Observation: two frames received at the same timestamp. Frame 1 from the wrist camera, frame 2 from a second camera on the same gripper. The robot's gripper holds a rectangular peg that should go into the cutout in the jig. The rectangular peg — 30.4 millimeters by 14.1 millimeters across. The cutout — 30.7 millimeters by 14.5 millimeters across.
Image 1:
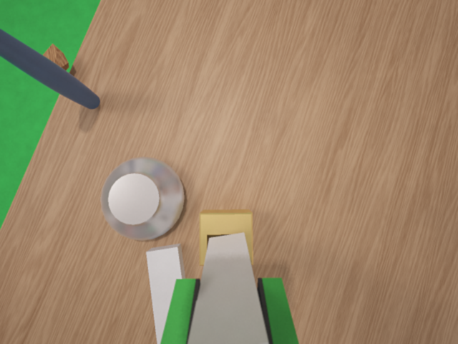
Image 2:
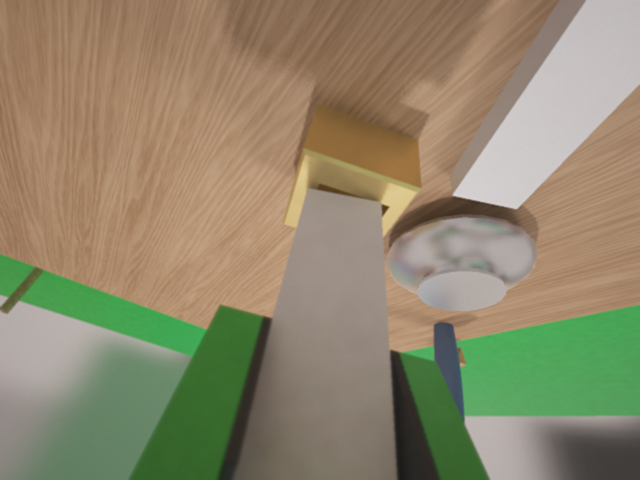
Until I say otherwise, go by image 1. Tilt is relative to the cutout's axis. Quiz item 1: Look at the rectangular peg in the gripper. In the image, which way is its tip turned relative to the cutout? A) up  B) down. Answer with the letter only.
A
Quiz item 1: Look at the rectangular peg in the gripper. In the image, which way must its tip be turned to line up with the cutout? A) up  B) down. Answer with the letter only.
B
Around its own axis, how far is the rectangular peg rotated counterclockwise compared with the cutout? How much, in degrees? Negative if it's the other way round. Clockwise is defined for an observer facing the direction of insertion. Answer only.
9
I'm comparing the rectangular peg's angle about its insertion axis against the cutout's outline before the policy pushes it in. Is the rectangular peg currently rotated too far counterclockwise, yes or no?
Yes.
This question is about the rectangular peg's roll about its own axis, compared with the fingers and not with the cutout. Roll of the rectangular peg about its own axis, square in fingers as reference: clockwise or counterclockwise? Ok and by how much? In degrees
counterclockwise, 9 degrees
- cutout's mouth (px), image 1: (224, 242)
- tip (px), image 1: (228, 243)
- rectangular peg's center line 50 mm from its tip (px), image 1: (228, 276)
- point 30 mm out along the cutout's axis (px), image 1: (223, 253)
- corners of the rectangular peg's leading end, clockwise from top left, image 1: (209, 238), (244, 232), (246, 248), (212, 253)
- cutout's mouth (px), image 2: (349, 206)
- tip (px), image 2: (340, 209)
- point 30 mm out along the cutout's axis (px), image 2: (340, 265)
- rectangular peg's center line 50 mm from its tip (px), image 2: (329, 310)
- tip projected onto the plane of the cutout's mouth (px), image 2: (341, 204)
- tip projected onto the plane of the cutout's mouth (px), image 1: (228, 242)
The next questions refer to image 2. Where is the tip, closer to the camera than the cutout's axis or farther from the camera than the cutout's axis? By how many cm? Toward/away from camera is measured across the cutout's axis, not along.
closer, 0.03 cm
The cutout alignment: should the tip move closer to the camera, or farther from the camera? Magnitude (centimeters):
farther, 0.03 cm
